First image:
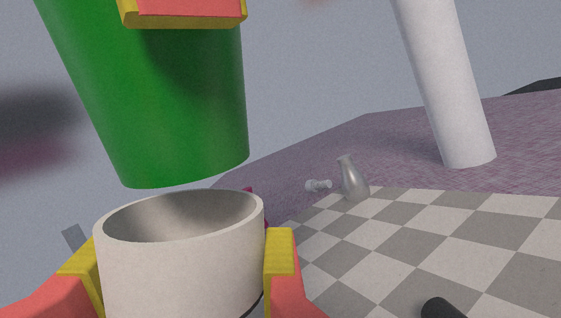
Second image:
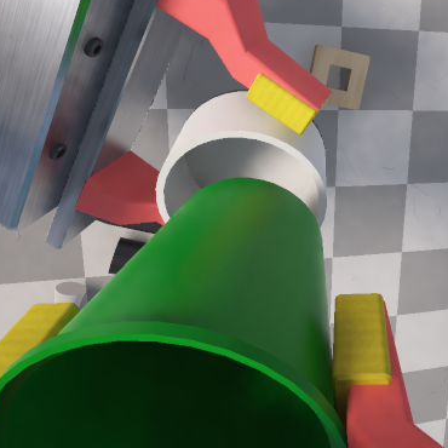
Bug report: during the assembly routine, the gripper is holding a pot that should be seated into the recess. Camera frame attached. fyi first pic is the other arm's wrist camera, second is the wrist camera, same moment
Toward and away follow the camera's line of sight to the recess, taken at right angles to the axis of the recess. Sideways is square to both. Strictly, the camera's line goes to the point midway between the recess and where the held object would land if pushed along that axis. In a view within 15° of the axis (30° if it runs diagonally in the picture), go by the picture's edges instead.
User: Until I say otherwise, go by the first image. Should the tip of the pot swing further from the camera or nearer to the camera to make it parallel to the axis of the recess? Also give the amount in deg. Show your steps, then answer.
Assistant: Tip at (190, 163)
30 mm back along its center line: (162, 56)
If it were straight, that would be at (180, 58)
The difference has a component of 2.4 px nearer to the camera
At about 0.91 px/mm, that's 2.4 / 0.91 = 2.6 mm
Its rear end leans asin(2.6 / 30) = 5° that way, so its tip points further from the camera
So: 5 degrees nearer
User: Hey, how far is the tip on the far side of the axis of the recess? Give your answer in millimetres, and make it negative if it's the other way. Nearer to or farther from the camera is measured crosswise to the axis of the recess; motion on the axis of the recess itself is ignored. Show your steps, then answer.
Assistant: The first image: tip at (190, 163), recess at (187, 208)
The second image: tip at (249, 243), recess at (242, 204)
Let g be the gap along the axis, d the offset away from the first image's camera, and s the offset to the right in the first image
s ≈ 2.0 mm
In the first image it looks 13.0 mm out along the axis: 0.95 g + 0.31 d = 13.0
In the second image it looks 3.5 mm across the axis (right is positive): 1.0 d + 0.1 s = 3.5
Solving: g = 12.6 mm, d = 3.3 mm
So: 3.3
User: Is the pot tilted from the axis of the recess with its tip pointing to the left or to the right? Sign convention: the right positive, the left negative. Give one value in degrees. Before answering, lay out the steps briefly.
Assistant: Tip at (190, 163)
30 mm back along its center line: (162, 56)
If it were straight, that would be at (180, 58)
The difference has a component of 17.5 px to the left
At about 3.99 px/mm, that's 17.5 / 3.99 = 4.4 mm
Its rear end leans asin(4.4 / 30) = 8° that way, so its tip points to the right
So: 8
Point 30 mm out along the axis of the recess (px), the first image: (177, 103)
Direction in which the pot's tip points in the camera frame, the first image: [0.14, 0.95, 0.29]
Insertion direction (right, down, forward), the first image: [0.03, 0.99, 0.16]
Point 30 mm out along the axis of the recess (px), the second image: (223, 292)
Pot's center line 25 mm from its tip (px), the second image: (223, 316)
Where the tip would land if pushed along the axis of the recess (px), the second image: (255, 211)
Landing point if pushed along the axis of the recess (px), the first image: (193, 204)
